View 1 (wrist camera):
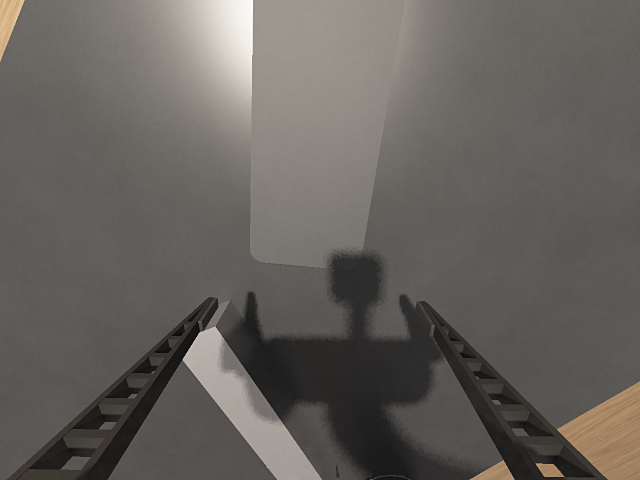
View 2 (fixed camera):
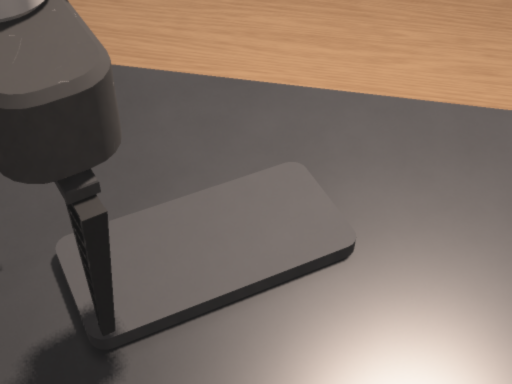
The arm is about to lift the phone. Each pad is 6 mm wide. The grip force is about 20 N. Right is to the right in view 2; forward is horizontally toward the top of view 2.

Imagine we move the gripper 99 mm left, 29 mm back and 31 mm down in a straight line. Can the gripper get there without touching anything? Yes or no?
No
